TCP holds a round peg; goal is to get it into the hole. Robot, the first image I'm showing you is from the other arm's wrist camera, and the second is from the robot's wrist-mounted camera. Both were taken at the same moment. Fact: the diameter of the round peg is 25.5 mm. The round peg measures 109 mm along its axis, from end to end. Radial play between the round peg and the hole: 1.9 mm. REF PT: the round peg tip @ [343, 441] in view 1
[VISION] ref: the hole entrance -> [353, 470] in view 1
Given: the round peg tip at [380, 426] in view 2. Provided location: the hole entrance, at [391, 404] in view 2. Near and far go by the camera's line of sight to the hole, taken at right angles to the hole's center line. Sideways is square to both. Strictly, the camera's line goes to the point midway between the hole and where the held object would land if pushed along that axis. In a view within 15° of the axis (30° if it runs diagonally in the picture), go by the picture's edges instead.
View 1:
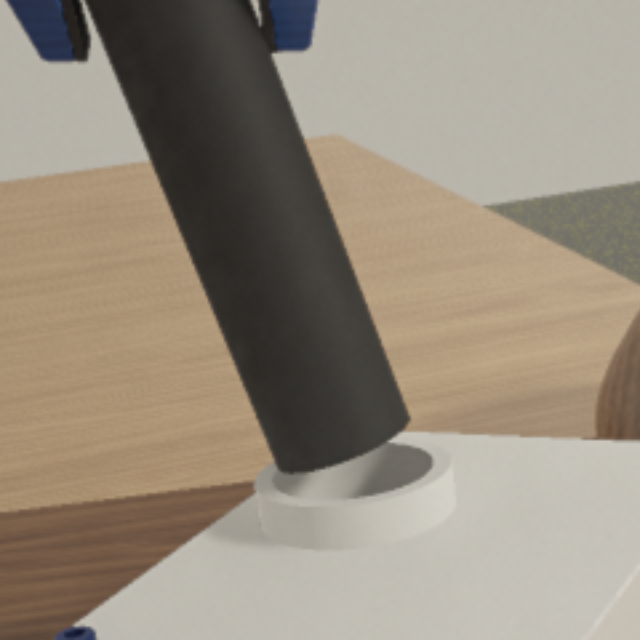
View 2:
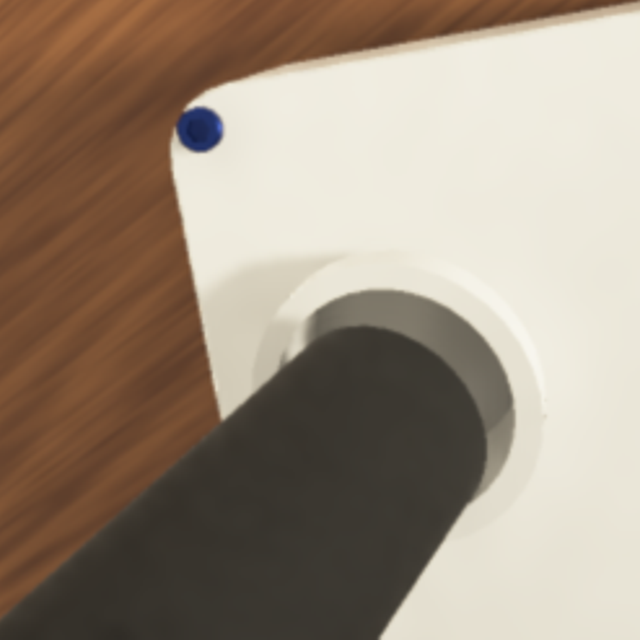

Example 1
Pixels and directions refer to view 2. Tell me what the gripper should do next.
Swing the round peg's rear end 8 degrees right and 11 degrees toward the camera, pivoting on its tip. Then slide it straight in.
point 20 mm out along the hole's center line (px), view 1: [339, 364]
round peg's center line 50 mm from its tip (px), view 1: [238, 177]
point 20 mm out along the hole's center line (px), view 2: [367, 459]
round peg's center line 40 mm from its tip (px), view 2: [235, 593]
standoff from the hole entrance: 5.7 mm
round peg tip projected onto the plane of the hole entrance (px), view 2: [387, 411]
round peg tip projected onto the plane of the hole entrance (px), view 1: [347, 471]
